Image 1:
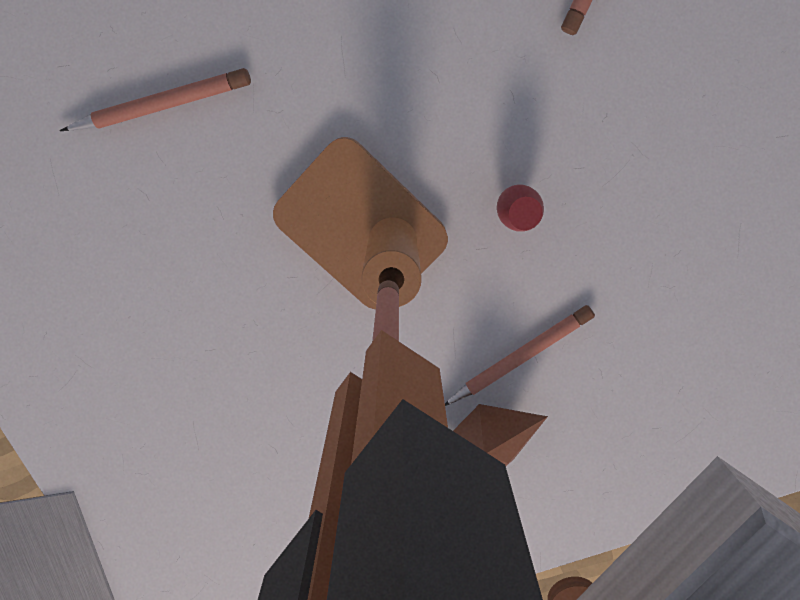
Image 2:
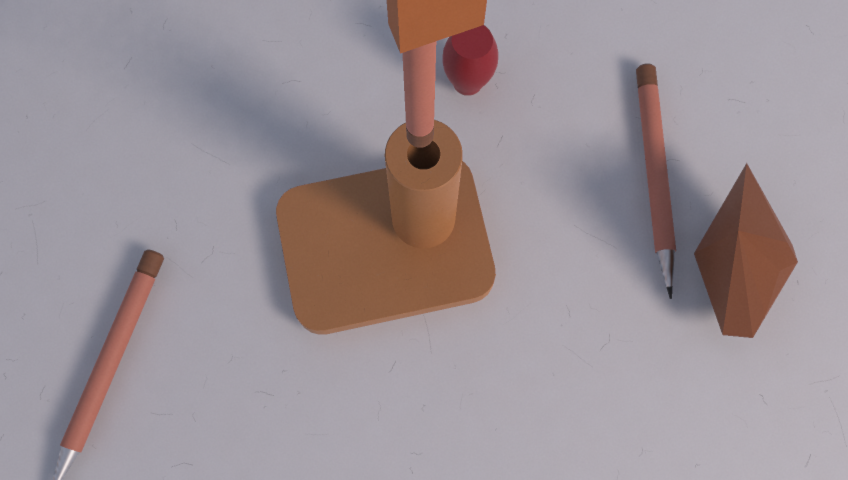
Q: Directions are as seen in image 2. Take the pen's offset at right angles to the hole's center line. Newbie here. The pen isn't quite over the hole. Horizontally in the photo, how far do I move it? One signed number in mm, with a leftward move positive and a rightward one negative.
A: -1.0 mm

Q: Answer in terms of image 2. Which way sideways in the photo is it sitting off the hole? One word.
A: left
